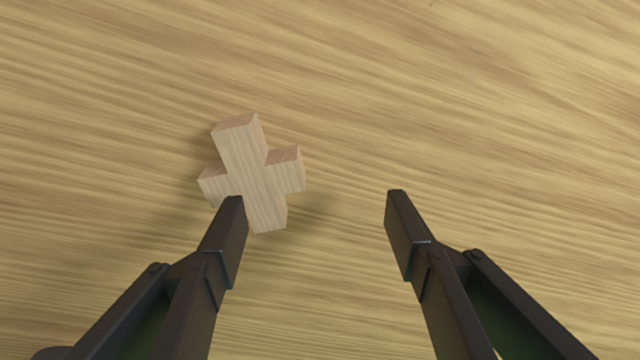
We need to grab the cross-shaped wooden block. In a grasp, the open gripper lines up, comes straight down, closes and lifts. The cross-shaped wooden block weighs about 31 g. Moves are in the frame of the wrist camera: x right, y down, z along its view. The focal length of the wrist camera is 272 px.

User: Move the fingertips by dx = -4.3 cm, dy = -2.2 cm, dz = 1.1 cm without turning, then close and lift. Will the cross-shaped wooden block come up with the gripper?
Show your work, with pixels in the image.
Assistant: Open fingertips: [179, 173] and [309, 169]
Their height above the table: 1.3 cm
Way in: clear.
The fingers overlap it by 0.9 cm from their tips.
Width at the pads: 6.0 cm
Once gripped, the pads press on it head-on.
Weight: about 31 g
Center of mass: [255, 175], 0.5 cm horizontally from the middle of where it's gripped
The pads can hold that.
Answer: Yes

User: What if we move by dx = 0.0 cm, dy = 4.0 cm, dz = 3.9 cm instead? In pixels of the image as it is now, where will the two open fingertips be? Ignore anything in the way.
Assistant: [261, 263] and [371, 258]

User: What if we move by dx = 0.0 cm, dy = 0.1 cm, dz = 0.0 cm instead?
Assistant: [246, 215] and [384, 209]
